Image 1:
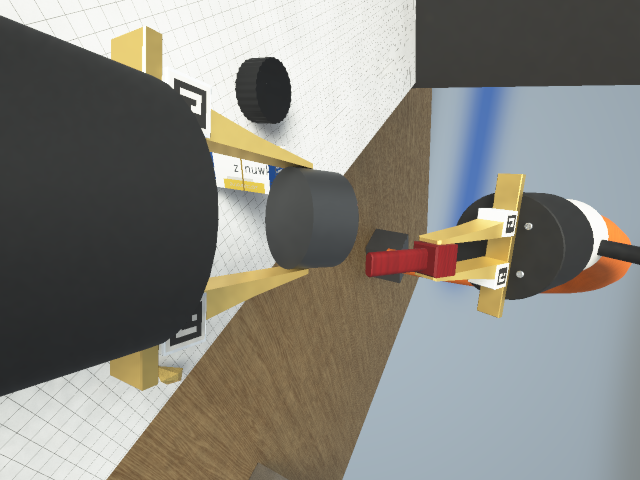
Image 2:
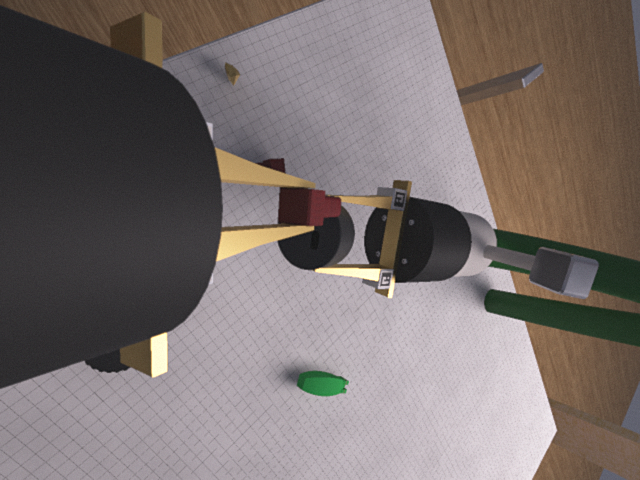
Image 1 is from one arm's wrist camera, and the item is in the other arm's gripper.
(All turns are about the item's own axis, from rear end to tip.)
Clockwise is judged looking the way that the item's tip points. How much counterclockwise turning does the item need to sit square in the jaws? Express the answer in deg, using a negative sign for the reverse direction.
3
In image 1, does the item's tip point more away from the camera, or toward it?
Toward
